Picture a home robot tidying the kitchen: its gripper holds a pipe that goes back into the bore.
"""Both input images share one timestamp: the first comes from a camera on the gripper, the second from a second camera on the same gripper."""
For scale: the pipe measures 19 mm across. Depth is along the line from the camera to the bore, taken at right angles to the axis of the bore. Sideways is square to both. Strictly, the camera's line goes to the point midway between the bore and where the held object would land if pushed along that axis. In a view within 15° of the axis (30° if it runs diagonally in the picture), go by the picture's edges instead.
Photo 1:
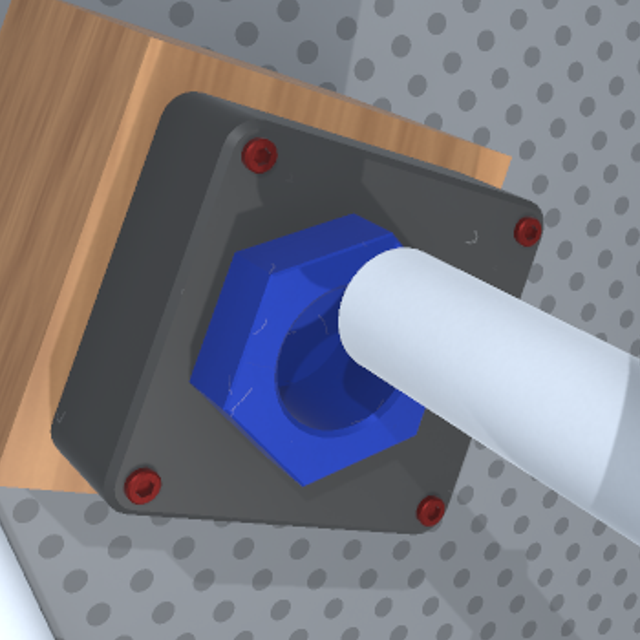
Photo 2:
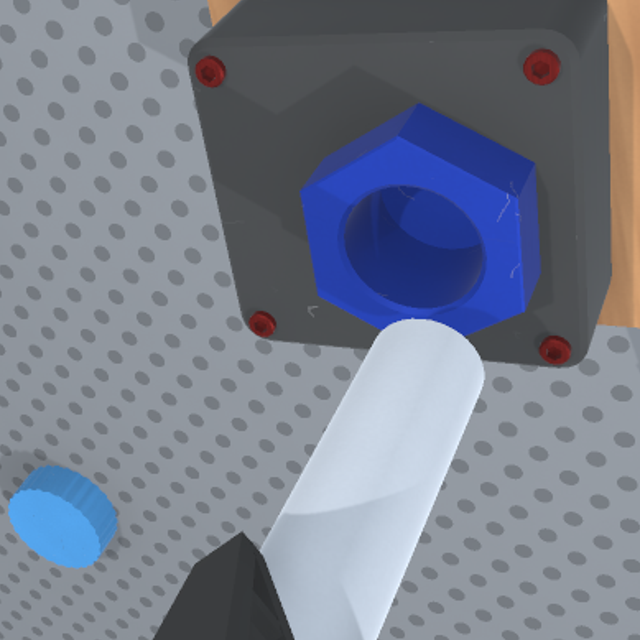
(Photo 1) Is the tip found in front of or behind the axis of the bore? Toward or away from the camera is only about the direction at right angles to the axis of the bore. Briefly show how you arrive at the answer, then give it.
Photo 1: tip at [394, 309], bore at [348, 360]
Photo 2: tip at [426, 366], bore at [410, 251]
Let g be the gap along the axis, d the offset away from photo 1's camera, and s the offset downward in photo 1
s ≈ -10.2 mm
In photo 1 it looks 1.4 mm out along the axis: 0.61 g + 0.79 d + 0.03 s = 1.4
In photo 2 it looks 11.6 mm across the axis (right is positive): -0.97 d - 0.24 s = 11.6
Solving: g = 15.0 mm, d = -9.4 mm
=> In front

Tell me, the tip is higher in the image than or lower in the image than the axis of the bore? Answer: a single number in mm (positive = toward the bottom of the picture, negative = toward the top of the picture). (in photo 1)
-10.2
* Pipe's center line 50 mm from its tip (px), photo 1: [613, 433]
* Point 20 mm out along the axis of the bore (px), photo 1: [416, 404]
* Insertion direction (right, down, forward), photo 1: [-0.64, -0.20, 0.74]
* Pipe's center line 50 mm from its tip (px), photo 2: [321, 583]
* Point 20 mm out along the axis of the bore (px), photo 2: [373, 317]
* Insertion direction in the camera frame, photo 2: [0.41, -0.57, 0.71]
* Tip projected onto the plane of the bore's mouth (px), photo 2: [451, 315]
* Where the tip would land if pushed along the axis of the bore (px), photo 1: [343, 279]
